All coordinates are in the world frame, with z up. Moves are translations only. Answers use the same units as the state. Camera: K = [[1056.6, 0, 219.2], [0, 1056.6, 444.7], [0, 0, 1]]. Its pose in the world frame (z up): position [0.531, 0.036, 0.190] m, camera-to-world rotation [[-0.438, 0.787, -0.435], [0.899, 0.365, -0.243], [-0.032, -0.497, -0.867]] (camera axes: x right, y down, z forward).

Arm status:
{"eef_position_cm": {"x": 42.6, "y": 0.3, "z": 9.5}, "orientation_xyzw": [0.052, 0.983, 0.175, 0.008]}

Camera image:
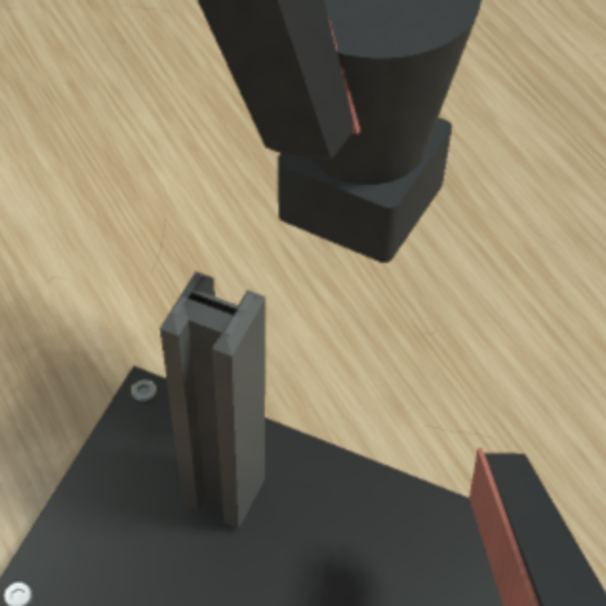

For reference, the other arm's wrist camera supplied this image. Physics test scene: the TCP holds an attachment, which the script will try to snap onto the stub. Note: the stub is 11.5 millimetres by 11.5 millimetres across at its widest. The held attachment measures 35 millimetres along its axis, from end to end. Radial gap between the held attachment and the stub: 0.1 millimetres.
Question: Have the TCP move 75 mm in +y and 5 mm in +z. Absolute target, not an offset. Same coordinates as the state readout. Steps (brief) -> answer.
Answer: Now at {"x": 42.6, "y": 0.3, "z": 9.5}
Move by {"x": 0.0, "y": 7.5, "z": 0.5}
x: 42.6 + 0.0 = 42.6
y: 0.3 + 7.5 = 7.8
z: 9.5 + 0.5 = 10.0
So: {"x": 42.6, "y": 7.8, "z": 10.0}

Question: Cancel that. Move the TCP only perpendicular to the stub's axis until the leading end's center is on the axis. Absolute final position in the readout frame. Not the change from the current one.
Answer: {"x": 45.0, "y": -0.9, "z": 9.5}
